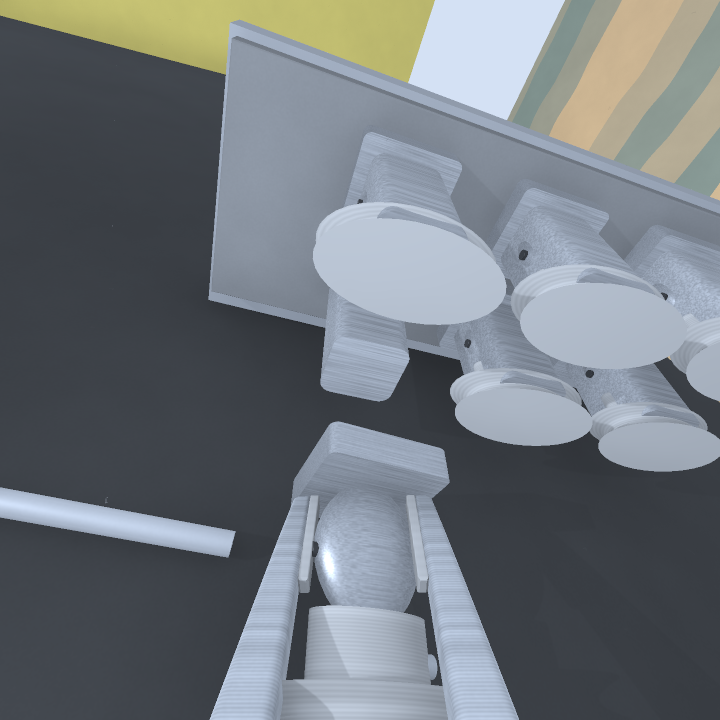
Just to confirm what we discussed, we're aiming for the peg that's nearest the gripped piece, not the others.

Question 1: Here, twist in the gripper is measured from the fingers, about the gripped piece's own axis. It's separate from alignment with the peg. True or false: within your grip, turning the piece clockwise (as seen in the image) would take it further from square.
True
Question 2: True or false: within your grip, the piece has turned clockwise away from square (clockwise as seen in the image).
True
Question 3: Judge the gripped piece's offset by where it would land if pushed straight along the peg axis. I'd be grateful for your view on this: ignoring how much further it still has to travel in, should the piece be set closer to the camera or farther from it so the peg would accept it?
closer
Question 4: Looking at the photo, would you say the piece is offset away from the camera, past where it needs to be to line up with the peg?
Yes
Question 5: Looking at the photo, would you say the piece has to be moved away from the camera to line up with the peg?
No
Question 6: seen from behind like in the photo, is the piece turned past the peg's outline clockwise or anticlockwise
clockwise
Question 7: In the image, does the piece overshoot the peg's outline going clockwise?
Yes.
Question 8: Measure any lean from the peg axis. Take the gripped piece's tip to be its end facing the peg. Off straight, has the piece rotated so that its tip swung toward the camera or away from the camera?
Toward the camera
